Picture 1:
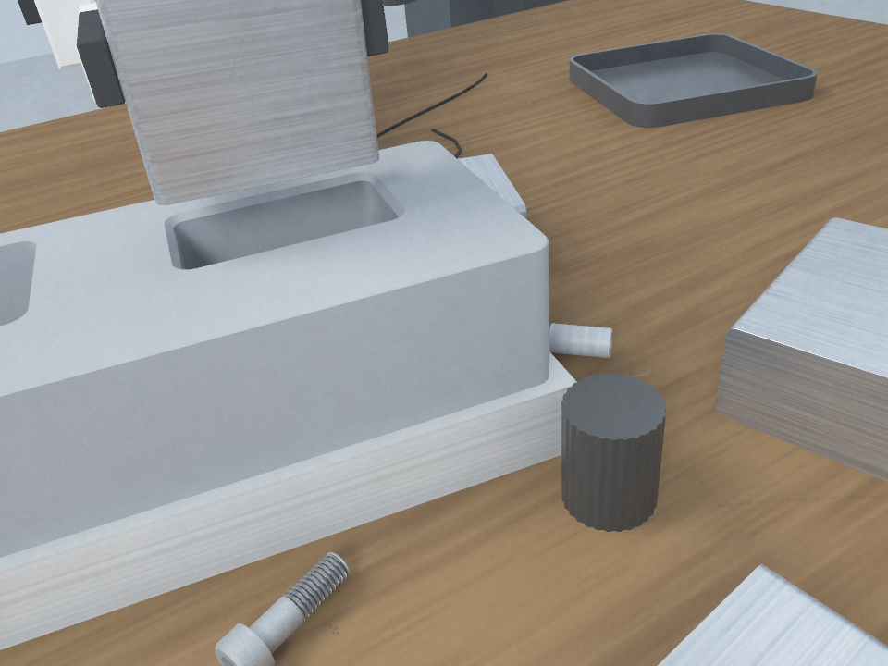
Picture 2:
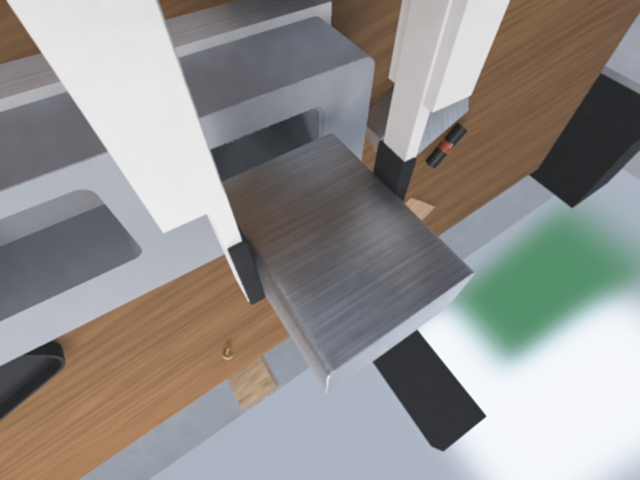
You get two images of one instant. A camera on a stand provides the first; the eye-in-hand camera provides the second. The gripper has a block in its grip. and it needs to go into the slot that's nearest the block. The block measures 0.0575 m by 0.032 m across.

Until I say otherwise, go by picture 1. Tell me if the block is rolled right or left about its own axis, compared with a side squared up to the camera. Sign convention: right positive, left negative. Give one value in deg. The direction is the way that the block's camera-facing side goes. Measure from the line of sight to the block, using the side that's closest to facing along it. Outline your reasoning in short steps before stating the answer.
Across its leading end, its midline runs from (152, 184) to (365, 142)
Square to the camera, that would run from (152, 180) to (367, 146)
So it's rolled about 6° right
Answer: 6
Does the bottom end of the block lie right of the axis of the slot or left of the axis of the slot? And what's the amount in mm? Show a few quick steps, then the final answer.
Leading end at (262, 162), slot at (282, 216)
Gap along the axis ≈ 16.0 mm
Pushed straight in, it lands at (275, 216)
Its miss has a component of 7.6 px left
Scale that way ≈ 3.63 px/mm
Offset = 7.6 / 3.63 = 2.1 mm
Answer: 2.1 mm left
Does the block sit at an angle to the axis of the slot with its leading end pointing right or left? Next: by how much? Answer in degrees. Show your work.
Leading end at (262, 162)
30 mm back along its center line: (238, 47)
If it were straight, that would be at (236, 47)
The difference has a component of 2.5 px right
At about 4.14 px/mm, that's 2.5 / 4.14 = 0.6 mm
Its tail end leans asin(0.6 / 30) = 1° that way, so its leading end points left
Answer: 1 degree left
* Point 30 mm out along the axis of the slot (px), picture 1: (259, 110)
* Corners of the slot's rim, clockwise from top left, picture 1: (170, 217), (366, 172), (401, 214), (181, 268)
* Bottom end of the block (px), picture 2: (279, 184)
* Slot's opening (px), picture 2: (266, 161)
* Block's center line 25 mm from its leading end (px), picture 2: (310, 224)
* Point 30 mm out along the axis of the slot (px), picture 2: (300, 205)
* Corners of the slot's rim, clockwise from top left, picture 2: (194, 159), (321, 108), (320, 163), (215, 211)
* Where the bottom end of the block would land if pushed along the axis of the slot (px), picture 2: (262, 162)
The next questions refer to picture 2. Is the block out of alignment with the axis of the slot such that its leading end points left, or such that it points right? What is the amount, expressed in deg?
1 degree left
